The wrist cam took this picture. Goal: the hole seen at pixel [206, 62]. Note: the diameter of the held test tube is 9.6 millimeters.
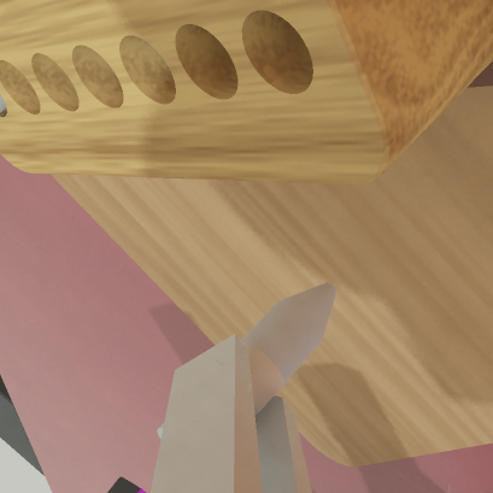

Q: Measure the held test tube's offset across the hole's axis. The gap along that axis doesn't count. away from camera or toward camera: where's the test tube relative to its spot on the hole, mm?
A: away from camera, 14.7 mm
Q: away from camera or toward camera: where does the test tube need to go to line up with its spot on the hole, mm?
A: toward camera, 14.7 mm
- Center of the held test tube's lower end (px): (330, 287)
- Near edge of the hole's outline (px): (219, 41)
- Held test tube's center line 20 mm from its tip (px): (253, 371)
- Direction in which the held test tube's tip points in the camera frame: [0.63, -0.69, 0.35]
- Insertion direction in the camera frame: [0.64, -0.68, 0.35]
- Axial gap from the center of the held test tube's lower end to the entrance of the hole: 1.4 mm
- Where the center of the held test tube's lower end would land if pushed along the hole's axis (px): (336, 282)
